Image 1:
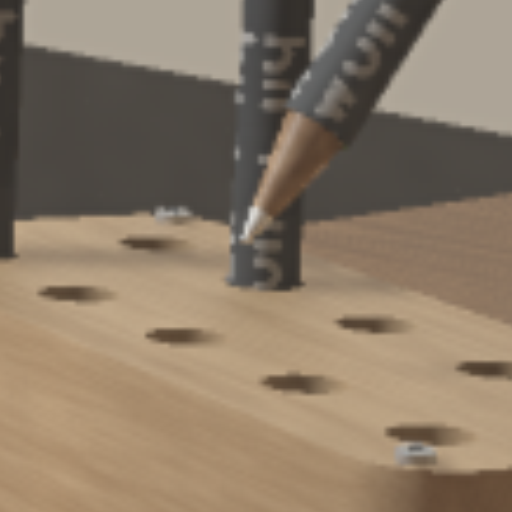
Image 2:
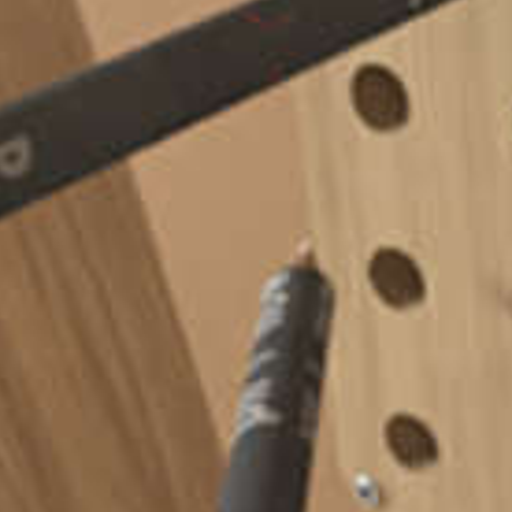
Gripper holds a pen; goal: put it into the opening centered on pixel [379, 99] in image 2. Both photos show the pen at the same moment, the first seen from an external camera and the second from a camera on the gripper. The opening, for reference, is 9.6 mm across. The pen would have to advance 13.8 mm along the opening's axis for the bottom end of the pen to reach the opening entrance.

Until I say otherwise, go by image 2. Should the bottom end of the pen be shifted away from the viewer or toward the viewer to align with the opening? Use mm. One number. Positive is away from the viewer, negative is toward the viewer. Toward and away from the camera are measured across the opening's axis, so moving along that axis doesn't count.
-9.8
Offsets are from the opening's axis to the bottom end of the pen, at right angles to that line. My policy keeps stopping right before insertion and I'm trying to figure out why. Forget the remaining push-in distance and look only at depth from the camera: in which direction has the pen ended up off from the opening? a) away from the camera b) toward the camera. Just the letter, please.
a
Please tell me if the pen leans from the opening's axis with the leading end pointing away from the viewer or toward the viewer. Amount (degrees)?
away, 30 degrees
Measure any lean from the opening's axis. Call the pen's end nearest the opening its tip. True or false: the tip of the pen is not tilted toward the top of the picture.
False
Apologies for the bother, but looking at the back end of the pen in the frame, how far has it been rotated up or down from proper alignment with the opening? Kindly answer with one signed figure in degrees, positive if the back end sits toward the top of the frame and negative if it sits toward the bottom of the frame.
-17°
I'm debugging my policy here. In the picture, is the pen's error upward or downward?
Downward
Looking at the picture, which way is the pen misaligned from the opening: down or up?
Down
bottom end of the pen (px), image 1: (244, 241)
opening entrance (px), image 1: (187, 337)
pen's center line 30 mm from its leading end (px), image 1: (389, 12)
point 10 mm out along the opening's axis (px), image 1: (191, 249)
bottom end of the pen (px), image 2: (309, 245)
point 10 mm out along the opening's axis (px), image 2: (331, 124)
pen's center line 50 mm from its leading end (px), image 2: (273, 448)
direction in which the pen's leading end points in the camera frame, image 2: [-0.02, -0.48, 0.88]
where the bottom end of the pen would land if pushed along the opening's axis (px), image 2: (375, 206)
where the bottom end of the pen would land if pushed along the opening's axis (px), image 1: (237, 366)
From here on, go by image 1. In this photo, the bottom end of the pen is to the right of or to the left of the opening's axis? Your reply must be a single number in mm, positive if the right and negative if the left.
5.8
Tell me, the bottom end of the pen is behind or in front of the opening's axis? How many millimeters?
in front, 14.1 mm
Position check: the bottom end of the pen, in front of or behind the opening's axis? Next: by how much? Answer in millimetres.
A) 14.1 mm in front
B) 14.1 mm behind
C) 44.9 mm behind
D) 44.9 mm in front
A
